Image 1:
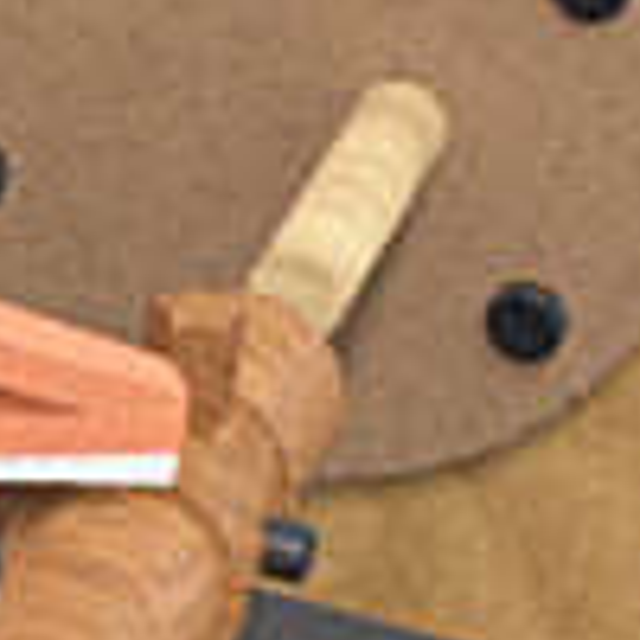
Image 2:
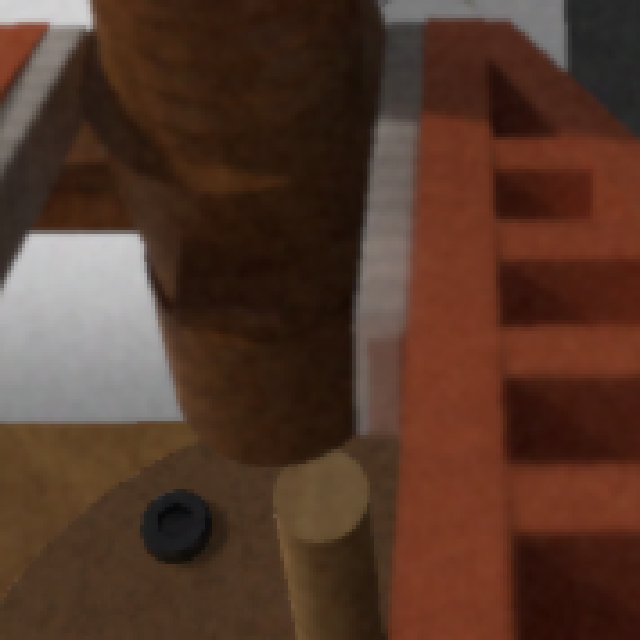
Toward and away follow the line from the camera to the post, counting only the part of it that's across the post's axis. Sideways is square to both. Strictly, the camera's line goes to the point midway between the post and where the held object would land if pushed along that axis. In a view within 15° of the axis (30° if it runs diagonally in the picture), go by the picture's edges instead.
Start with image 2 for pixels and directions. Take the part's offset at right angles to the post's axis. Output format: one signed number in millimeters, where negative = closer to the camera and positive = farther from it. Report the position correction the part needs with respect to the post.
-1
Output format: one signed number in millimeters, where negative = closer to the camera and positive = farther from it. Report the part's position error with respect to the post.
1
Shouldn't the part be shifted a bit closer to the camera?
Yes
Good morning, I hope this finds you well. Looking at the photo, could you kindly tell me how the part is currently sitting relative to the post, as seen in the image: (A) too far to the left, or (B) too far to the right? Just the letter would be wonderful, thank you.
A
